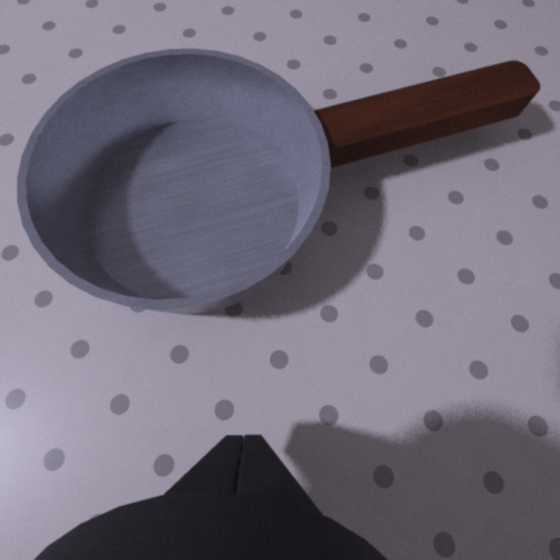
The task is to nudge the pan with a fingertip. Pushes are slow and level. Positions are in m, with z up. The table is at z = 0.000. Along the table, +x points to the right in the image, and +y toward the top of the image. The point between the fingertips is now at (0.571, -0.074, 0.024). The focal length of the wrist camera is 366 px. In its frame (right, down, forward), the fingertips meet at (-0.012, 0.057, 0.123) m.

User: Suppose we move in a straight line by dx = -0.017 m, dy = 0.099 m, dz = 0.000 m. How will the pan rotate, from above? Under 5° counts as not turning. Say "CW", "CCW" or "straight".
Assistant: straight
